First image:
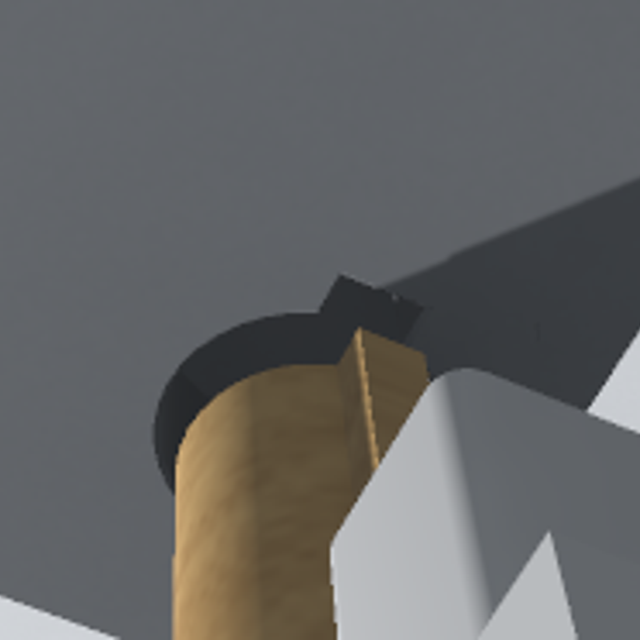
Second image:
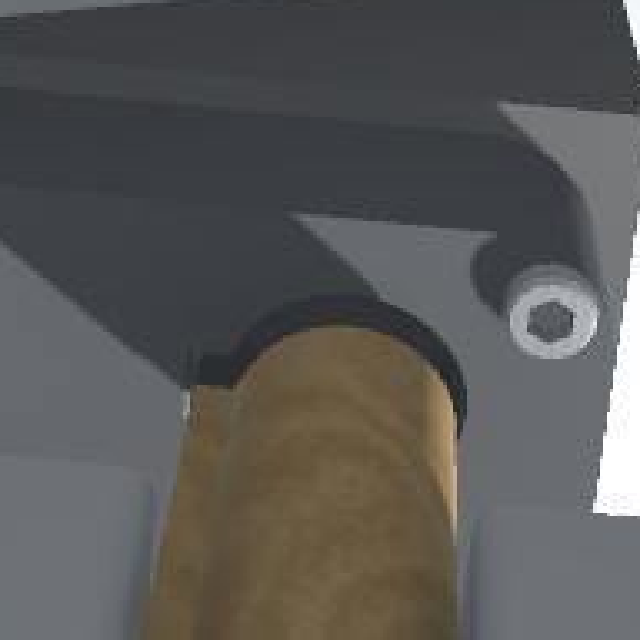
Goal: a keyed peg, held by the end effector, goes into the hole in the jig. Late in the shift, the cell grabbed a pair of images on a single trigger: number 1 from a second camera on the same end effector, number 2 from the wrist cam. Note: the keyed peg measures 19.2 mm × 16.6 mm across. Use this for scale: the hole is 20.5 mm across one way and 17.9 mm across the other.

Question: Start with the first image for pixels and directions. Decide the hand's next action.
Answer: It's lined up and straight, so guide it straight in.
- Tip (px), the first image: (310, 476)
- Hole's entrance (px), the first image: (300, 435)
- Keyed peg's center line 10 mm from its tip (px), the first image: (322, 607)
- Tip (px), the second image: (342, 424)
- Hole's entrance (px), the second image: (343, 401)
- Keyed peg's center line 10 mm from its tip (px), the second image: (334, 523)
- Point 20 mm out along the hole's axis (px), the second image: (327, 606)
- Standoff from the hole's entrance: 3.3 mm
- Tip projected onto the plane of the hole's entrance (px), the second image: (344, 395)
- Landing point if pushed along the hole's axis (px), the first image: (307, 438)
